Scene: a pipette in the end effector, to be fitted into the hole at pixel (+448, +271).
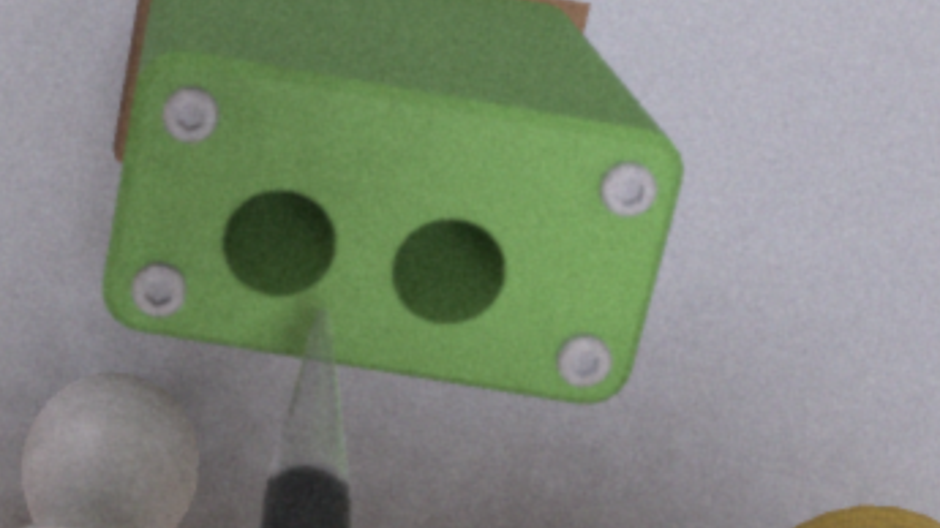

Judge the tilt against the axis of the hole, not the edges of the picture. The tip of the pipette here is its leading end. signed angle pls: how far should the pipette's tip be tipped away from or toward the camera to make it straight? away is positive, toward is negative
+2°
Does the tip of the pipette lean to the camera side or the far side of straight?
It leans to the camera side, by 2°.
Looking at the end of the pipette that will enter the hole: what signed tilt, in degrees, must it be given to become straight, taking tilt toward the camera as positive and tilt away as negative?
-2°
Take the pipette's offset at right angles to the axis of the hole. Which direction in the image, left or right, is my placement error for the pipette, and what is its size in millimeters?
Left, 12.3 mm
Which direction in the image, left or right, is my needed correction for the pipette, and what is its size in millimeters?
Right, 12.3 mm
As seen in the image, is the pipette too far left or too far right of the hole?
Too far left
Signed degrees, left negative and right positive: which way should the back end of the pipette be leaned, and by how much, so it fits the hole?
+6°
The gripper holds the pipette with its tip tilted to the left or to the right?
The tip is tilted to the right.
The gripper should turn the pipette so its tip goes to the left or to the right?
So the tip goes to the left.
